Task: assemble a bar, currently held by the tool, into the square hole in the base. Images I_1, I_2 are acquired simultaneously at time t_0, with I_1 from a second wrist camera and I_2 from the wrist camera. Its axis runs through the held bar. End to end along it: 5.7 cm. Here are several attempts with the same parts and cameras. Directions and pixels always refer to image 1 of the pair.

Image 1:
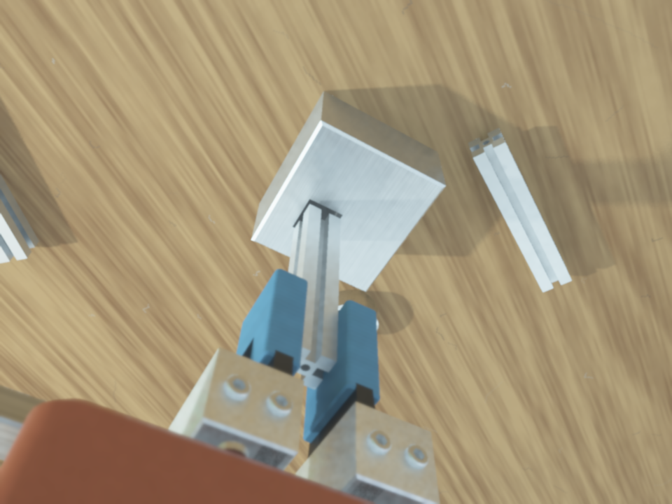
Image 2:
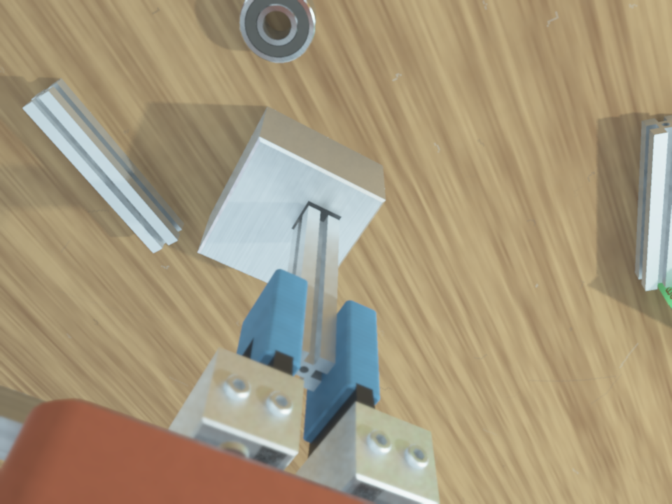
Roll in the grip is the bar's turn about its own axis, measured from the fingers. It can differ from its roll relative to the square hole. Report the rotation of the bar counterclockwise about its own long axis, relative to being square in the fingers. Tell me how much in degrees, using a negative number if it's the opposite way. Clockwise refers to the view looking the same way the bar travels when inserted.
0

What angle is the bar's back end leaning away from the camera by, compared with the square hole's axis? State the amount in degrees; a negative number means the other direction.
0

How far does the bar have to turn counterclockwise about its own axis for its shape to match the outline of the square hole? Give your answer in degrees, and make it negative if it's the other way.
0

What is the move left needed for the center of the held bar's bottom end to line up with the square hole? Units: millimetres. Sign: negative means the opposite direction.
0.0

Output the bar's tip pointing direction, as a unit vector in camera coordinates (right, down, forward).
[0.02, -0.57, 0.82]

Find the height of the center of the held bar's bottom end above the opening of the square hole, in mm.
1.8

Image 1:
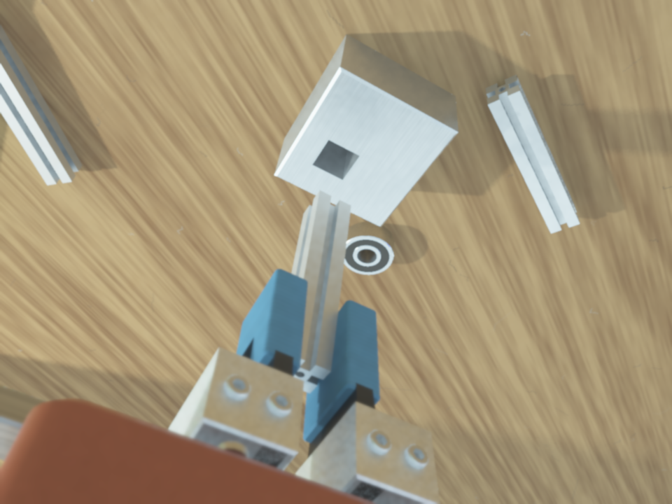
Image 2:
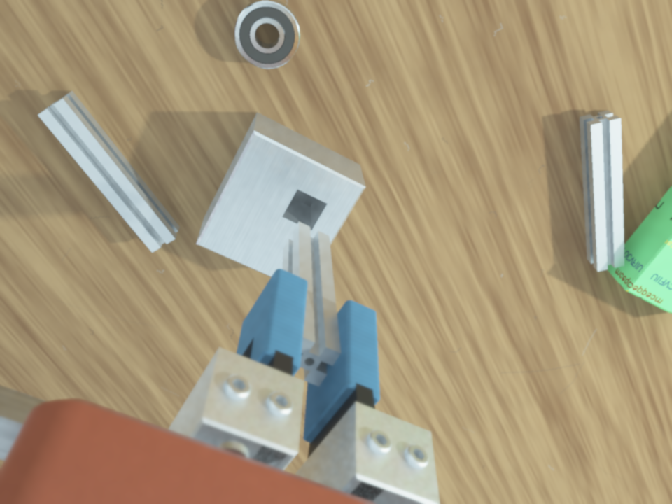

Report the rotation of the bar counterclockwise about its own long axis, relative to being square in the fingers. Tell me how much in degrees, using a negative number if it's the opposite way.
0

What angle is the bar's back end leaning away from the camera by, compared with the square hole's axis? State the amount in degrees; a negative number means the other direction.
0

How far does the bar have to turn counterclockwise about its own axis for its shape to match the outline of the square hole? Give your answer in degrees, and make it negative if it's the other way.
0

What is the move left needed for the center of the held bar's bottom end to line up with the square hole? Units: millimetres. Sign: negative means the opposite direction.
-0.1

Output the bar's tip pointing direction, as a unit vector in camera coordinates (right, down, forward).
[0.09, -0.67, 0.73]

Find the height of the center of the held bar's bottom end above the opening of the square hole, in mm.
23.8

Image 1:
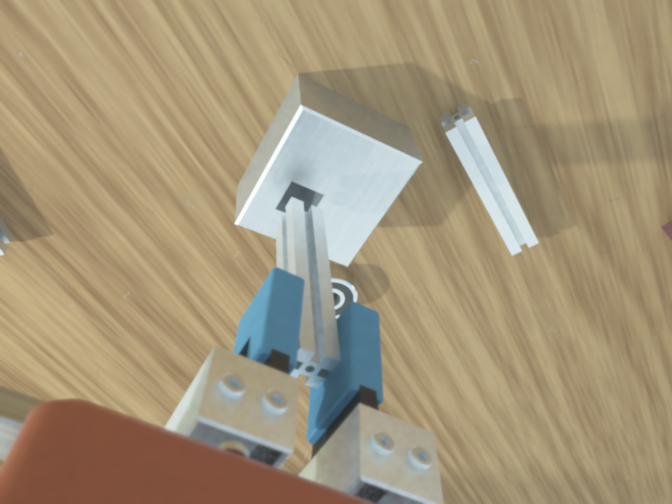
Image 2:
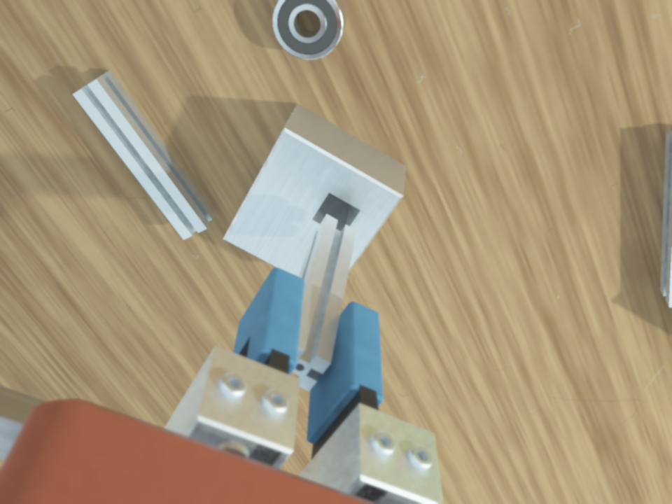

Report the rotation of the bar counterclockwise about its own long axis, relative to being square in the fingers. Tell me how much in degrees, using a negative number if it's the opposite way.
0

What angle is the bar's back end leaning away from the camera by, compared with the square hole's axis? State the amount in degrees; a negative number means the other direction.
0

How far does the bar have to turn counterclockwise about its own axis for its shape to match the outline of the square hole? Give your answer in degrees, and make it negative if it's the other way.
0

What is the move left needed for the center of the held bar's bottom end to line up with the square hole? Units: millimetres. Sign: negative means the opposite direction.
-0.4

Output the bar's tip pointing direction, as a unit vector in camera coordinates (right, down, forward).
[-0.09, -0.62, 0.78]

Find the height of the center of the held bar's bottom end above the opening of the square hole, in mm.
9.5

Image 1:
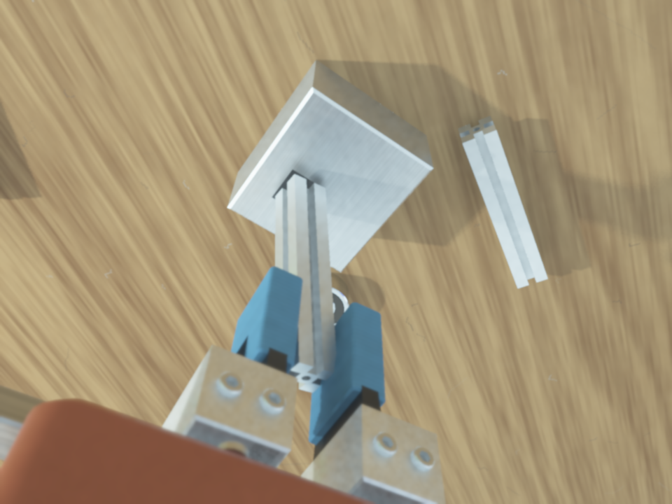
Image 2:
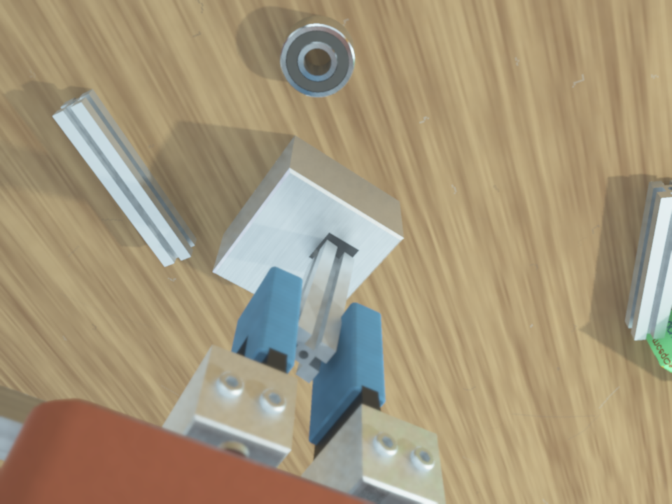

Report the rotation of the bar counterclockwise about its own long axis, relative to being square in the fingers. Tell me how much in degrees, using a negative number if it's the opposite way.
-7

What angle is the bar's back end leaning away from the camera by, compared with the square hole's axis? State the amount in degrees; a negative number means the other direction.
+15

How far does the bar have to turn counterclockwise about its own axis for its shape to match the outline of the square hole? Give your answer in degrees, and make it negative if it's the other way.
0

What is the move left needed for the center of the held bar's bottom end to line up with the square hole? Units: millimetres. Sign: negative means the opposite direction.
+0.5

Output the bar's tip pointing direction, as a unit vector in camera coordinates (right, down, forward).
[-0.06, -0.77, 0.64]

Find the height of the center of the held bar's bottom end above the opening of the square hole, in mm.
2.1
